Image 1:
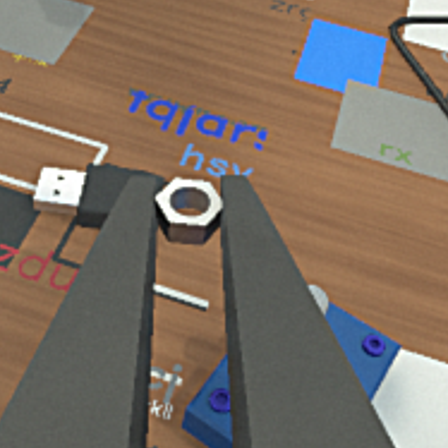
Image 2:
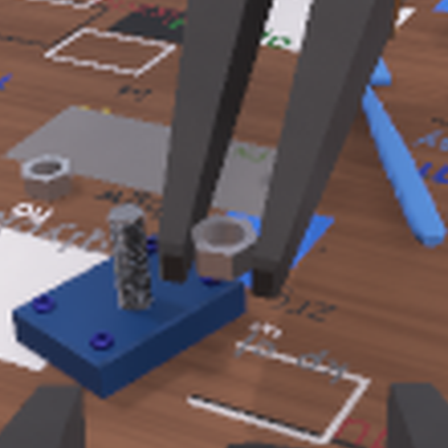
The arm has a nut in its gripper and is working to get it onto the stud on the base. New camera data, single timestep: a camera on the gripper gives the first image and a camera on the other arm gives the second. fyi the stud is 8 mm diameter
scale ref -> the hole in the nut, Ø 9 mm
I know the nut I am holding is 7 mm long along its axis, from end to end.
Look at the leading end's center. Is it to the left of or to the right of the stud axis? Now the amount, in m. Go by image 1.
left, 0.0294 m
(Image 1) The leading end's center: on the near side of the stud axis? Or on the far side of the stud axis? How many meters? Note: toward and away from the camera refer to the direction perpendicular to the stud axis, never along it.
far side, 0.0098 m
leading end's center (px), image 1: (187, 222)
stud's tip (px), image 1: (311, 299)
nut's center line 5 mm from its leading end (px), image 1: (189, 207)
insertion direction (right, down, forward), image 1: [-0.12, 0.72, 0.68]
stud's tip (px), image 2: (125, 212)
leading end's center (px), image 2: (224, 261)
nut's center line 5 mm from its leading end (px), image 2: (223, 241)
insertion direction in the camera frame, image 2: [0.04, 0.82, 0.57]
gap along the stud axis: 0.0007 m
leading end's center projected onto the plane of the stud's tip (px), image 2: (224, 263)
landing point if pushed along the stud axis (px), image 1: (187, 224)
